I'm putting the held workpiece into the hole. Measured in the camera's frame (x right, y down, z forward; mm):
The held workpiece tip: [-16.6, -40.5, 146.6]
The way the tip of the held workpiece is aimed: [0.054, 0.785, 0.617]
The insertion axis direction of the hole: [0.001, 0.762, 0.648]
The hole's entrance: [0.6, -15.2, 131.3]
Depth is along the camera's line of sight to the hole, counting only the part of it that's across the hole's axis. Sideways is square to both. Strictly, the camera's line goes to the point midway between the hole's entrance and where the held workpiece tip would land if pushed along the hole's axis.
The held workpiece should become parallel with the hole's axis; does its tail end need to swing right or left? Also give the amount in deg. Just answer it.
right, 2.9 degrees
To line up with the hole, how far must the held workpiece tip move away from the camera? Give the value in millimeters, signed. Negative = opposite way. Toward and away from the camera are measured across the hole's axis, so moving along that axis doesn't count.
-29.2
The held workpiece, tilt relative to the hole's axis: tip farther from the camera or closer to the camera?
closer
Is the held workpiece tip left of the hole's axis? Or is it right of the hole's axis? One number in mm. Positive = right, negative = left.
-15.3
